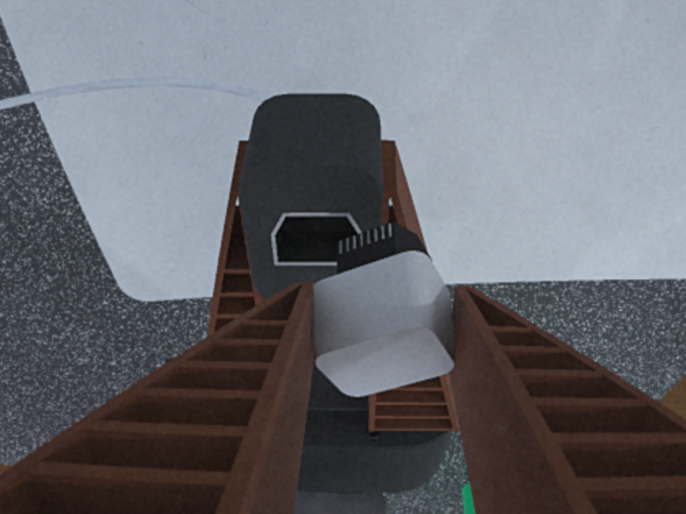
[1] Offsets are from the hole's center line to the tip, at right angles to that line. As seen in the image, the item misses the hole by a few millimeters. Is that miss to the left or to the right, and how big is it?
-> To the right, 13.3 mm
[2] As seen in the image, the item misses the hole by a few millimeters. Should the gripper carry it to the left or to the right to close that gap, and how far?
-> To the left, 13.3 mm
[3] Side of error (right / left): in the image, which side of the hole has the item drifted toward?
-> Right
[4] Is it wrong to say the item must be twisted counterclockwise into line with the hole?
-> Yes
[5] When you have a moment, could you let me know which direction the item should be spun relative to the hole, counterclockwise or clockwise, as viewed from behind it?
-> Clockwise
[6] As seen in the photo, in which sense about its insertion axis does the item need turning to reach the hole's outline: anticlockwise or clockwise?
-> clockwise
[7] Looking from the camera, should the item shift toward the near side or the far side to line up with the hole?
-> Far side
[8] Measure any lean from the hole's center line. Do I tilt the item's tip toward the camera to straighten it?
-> No.
